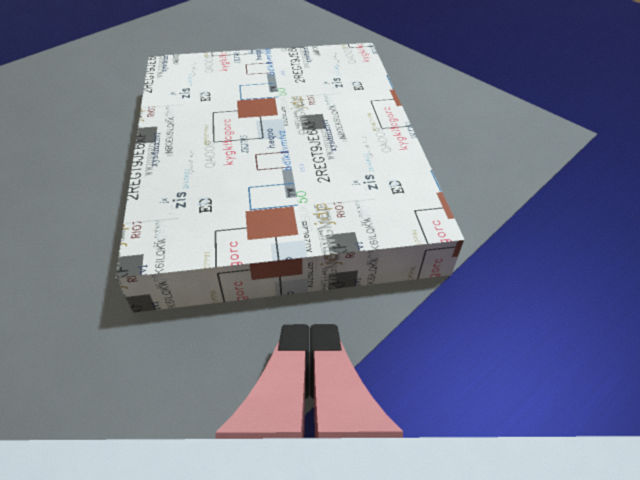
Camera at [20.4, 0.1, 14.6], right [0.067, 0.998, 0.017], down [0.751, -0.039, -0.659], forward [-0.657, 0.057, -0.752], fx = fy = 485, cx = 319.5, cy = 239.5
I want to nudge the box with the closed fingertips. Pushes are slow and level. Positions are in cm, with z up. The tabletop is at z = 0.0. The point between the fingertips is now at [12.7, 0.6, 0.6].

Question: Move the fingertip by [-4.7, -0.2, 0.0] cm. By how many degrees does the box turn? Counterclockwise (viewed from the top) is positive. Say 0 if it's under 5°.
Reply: 0
